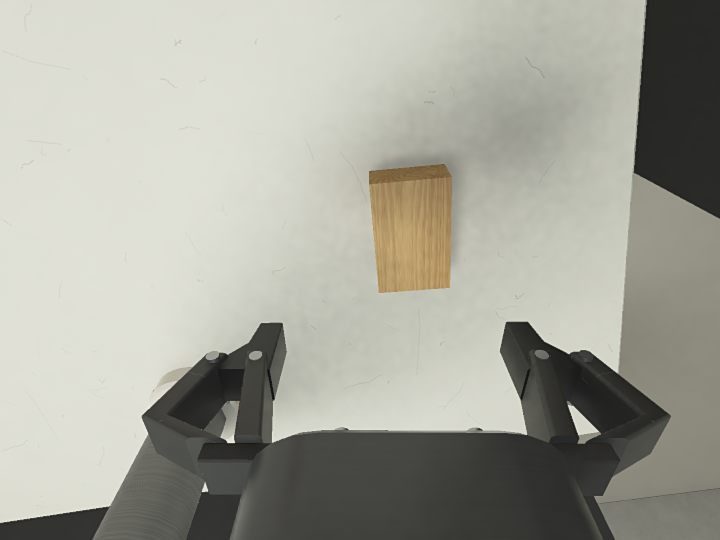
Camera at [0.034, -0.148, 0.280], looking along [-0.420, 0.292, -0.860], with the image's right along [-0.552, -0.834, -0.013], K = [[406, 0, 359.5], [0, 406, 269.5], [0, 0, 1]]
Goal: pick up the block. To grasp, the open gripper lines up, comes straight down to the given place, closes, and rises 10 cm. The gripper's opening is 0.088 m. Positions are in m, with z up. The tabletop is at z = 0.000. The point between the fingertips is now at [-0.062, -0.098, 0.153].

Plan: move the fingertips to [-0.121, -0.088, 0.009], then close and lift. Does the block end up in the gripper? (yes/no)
yes

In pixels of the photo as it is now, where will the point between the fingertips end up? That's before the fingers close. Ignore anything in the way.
[410, 271]

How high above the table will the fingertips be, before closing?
0.009 m
